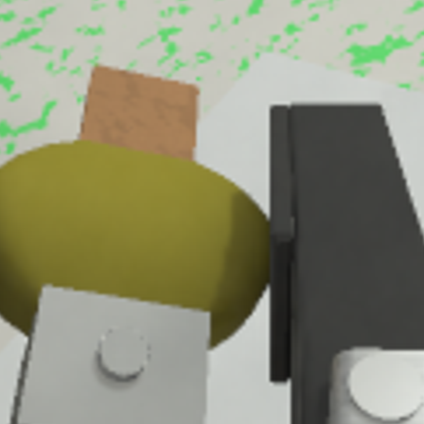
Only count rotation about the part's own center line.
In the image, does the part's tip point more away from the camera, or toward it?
away
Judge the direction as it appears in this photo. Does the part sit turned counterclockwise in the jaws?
no
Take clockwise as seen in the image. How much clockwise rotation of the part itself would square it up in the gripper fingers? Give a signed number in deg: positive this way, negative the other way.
-17
